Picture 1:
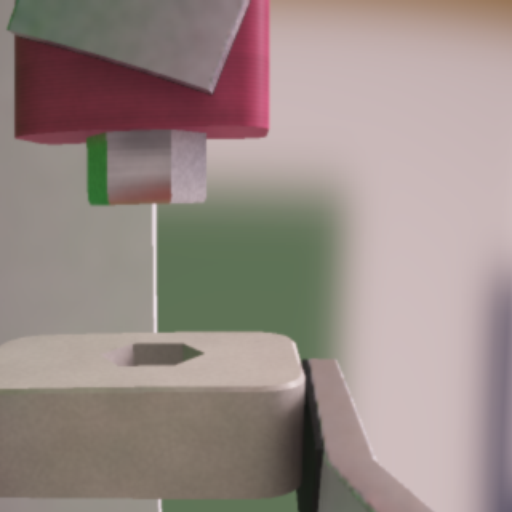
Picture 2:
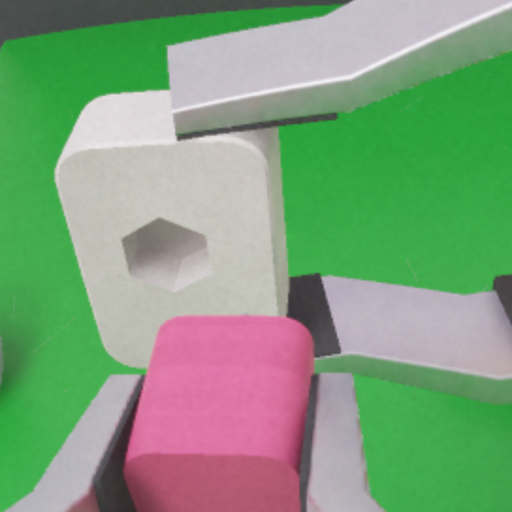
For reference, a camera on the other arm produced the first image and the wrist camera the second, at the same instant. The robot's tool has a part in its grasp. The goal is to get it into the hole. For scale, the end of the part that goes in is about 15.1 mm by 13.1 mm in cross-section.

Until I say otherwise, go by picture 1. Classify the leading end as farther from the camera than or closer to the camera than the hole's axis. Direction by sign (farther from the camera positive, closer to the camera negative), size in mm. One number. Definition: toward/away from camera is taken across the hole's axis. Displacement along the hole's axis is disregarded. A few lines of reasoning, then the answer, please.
Picture 1: leading end at (146, 203), hole at (152, 353)
Picture 2: leading end at (249, 349), hole at (166, 256)
Let g be the gap along the axis, d the offset away from picture 1's camera, and s the offset to the right in picture 1
s ≈ -0.2 mm
In picture 1 it looks 19.1 mm out along the axis: 0.97 g + 0.24 d = 19.1
In picture 2 it looks 14.7 mm across the axis (right is positive): -0.89 d - 0.45 s = 14.7
Solving: g = 23.8 mm, d = -16.4 mm
Answer: -16.4
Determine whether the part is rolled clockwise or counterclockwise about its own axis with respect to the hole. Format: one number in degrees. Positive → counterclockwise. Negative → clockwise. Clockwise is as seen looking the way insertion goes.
0
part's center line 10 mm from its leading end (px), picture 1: (145, 125)
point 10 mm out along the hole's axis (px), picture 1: (150, 290)
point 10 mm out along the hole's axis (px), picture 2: (156, 296)
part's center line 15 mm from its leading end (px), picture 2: (236, 431)
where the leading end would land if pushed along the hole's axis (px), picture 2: (263, 244)
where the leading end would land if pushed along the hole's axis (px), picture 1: (152, 383)
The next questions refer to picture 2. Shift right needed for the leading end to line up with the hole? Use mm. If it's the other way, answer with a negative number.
-15.2
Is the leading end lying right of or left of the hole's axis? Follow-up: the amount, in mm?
15.2 mm right
